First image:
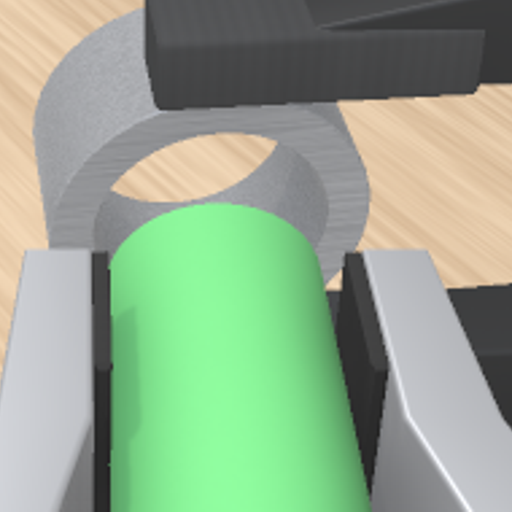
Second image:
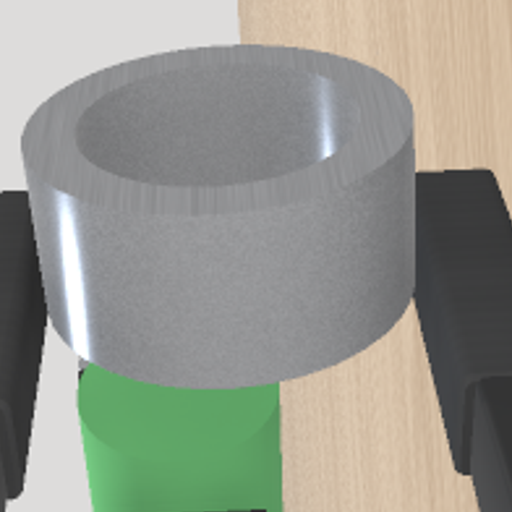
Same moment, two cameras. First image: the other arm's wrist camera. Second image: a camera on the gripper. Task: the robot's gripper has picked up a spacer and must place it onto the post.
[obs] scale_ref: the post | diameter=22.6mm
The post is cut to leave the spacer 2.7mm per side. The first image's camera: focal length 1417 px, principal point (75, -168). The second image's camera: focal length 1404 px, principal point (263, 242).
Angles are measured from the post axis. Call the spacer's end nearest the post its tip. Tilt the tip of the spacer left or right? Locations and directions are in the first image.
Left
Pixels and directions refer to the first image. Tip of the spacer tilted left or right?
Right
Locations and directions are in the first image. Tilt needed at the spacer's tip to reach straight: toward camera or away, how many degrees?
Toward, 3°
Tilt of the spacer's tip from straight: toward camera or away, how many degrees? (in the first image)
Away, 3°
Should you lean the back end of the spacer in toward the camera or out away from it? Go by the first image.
away
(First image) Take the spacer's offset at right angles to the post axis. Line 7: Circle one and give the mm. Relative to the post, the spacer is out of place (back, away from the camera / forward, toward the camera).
Back, away from the camera, 6.6 mm
